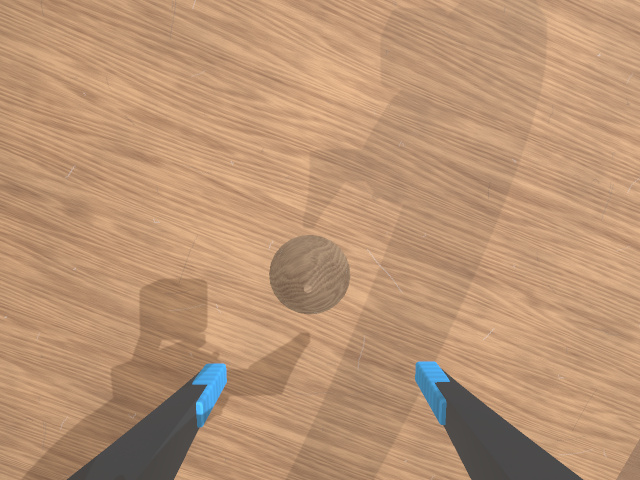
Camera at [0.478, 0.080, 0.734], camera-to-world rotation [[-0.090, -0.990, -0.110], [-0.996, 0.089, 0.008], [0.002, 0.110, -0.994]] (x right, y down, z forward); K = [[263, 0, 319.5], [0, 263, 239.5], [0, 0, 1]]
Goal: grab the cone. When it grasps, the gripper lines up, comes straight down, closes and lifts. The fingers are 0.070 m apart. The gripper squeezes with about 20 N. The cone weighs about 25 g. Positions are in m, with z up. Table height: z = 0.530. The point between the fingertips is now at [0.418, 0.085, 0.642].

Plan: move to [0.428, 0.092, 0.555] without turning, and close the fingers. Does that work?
No

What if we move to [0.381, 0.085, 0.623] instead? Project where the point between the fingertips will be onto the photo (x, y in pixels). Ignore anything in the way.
[328, 423]

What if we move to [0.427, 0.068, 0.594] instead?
[349, 301]

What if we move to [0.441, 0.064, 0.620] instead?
[363, 290]

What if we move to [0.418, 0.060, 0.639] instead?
[384, 361]
